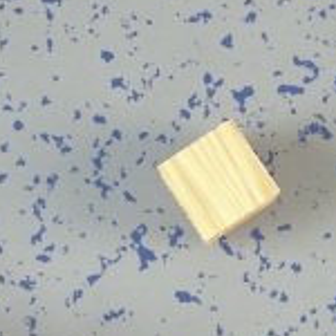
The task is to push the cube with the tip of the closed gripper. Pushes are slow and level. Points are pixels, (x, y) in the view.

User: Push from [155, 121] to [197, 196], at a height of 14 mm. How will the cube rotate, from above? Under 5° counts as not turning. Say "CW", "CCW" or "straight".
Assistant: CCW
